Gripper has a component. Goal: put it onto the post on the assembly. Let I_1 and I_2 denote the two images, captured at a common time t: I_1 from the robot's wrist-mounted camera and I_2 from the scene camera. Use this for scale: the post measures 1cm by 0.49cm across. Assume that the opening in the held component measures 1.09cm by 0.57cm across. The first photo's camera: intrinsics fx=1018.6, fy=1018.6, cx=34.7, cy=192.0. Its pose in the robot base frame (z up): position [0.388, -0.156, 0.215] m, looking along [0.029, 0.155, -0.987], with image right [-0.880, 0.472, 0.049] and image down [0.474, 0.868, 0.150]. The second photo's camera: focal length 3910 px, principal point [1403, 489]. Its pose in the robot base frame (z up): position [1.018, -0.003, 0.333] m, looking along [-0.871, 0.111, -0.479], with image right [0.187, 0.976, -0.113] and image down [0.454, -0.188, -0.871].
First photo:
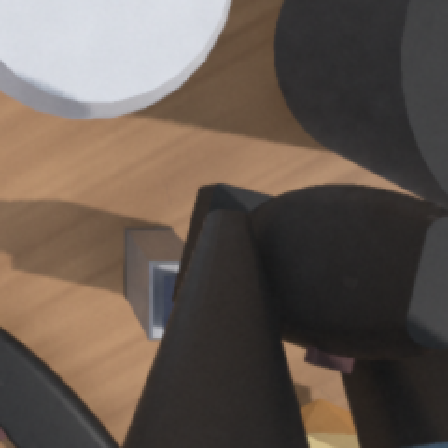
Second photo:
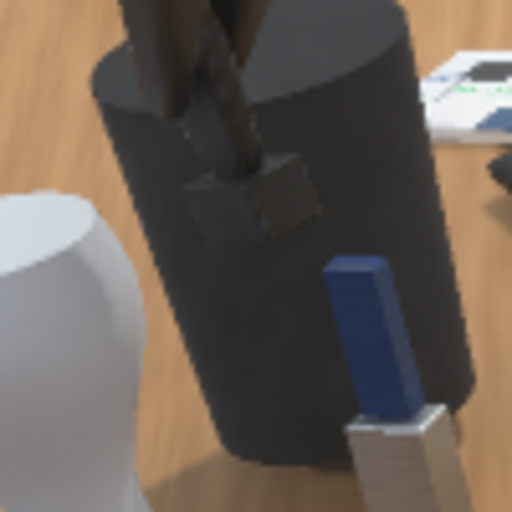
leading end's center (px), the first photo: [226, 254]
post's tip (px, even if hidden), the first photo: [212, 352]
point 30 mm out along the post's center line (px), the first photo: [265, 425]
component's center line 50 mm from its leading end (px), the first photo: [350, 270]
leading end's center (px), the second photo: [265, 228]
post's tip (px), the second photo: [353, 260]
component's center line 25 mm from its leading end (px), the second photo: [206, 97]
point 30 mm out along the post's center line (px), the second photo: [310, 100]
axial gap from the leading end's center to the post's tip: 5.3 mm
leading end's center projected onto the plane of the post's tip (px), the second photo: [272, 256]
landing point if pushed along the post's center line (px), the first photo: [218, 246]

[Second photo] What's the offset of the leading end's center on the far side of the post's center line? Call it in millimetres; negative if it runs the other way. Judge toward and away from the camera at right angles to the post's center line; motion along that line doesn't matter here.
10.3

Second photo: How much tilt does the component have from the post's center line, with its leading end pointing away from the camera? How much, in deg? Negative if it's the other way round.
-7

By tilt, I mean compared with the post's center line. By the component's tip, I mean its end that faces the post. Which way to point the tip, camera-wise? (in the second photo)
Away from the camera.

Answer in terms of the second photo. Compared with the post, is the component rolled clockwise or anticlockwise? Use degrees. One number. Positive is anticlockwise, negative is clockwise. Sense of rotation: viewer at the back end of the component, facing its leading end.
-15

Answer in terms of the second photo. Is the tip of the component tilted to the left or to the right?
The tip is tilted to the right.

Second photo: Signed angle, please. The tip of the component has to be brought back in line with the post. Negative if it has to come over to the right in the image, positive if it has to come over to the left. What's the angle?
8°

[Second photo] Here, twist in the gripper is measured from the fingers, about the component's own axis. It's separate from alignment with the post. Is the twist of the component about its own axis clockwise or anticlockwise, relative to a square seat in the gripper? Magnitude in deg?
clockwise, 6 degrees
